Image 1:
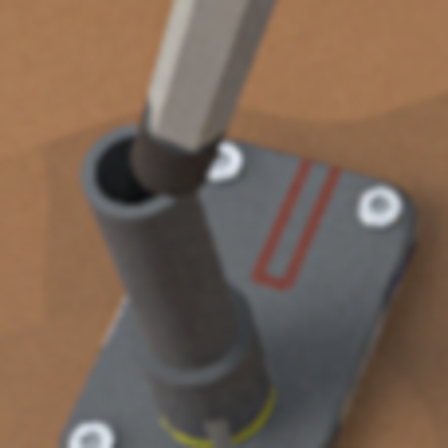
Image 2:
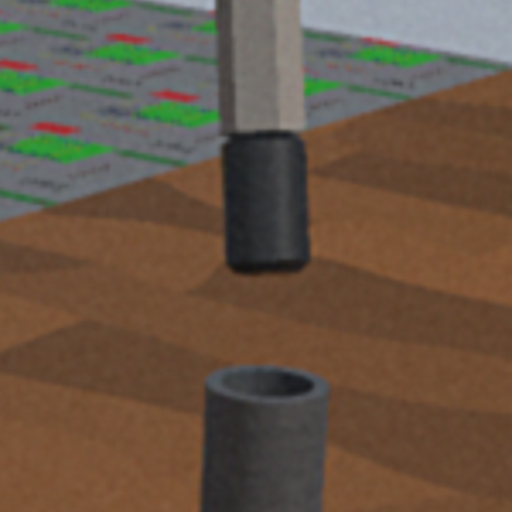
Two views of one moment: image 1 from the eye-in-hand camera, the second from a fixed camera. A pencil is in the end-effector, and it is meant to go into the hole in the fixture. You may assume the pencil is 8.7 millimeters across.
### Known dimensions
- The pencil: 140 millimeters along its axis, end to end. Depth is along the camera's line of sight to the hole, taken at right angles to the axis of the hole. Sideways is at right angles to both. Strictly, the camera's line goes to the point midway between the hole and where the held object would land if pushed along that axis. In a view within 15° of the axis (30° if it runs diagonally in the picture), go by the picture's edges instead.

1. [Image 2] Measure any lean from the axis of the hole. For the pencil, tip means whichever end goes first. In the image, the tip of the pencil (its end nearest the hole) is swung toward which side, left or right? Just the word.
right
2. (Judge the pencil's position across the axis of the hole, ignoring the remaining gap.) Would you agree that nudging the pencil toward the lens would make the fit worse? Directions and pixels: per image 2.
No
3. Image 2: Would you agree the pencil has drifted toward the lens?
No
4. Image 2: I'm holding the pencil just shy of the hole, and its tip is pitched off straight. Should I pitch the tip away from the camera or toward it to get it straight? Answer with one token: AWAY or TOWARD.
AWAY
